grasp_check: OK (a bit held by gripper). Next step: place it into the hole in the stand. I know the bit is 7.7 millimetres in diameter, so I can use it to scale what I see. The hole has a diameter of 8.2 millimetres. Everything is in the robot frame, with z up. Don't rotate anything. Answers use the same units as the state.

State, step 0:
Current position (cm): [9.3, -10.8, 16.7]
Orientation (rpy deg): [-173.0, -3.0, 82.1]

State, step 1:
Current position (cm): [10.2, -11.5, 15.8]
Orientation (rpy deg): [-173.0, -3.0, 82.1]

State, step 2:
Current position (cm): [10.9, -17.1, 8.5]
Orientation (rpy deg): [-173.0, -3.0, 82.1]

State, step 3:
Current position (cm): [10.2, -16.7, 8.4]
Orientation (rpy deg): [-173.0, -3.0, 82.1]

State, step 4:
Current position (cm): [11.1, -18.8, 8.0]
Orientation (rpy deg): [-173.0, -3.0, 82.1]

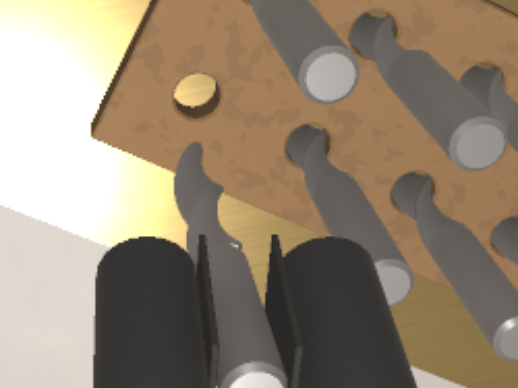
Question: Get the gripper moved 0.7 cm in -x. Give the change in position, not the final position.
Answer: [-0.7, 0.0, 0.0]
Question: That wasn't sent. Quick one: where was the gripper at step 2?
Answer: [10.9, -17.1, 8.5]
